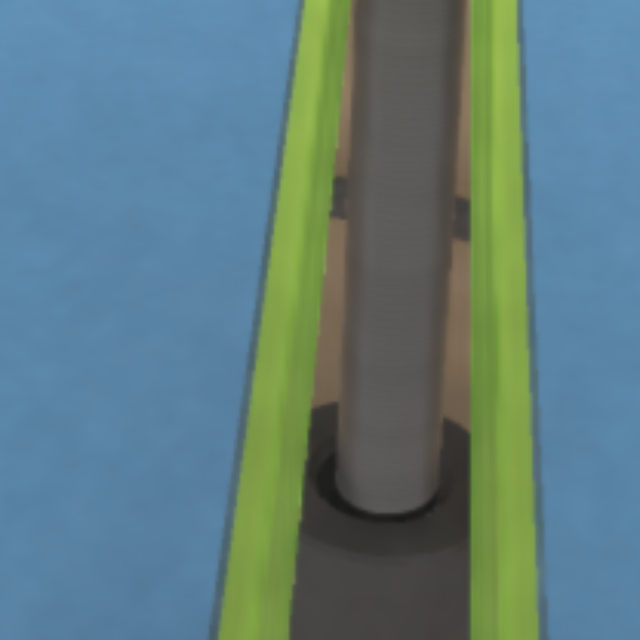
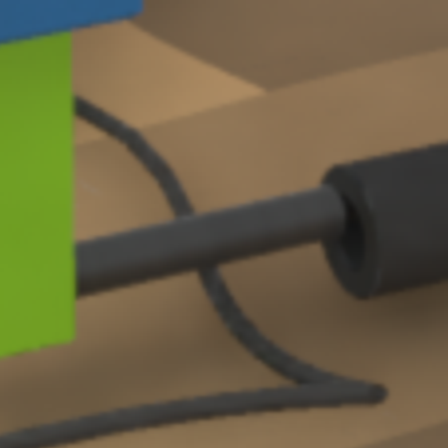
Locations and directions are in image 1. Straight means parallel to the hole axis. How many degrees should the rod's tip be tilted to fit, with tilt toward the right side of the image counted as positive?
-5°

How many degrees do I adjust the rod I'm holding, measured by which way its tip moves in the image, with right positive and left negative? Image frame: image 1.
-5°

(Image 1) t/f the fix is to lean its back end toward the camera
false

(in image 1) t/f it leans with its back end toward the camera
true

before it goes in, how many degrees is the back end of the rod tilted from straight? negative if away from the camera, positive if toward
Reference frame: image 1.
+2°

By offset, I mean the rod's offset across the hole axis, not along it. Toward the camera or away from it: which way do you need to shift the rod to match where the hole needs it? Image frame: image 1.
Away
